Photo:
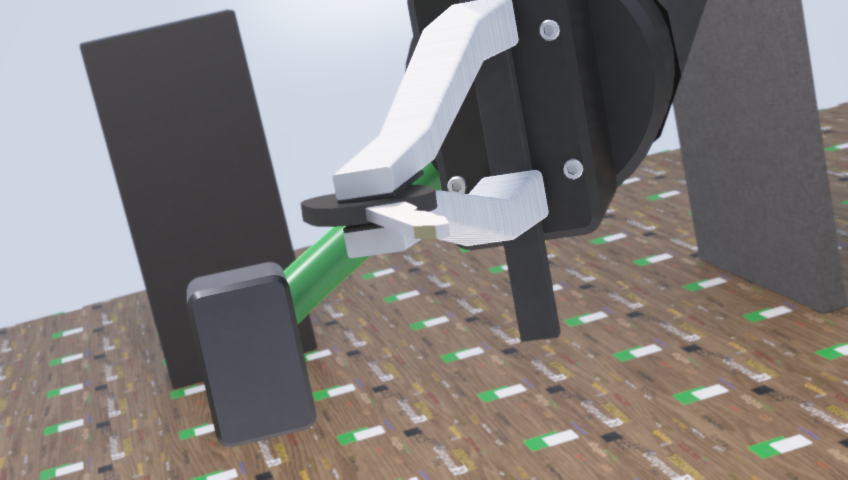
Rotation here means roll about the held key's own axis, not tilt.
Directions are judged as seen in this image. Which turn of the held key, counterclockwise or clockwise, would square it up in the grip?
Counterclockwise
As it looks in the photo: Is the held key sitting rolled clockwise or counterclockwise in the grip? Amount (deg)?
4° clockwise
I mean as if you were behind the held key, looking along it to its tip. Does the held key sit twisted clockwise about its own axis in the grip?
No
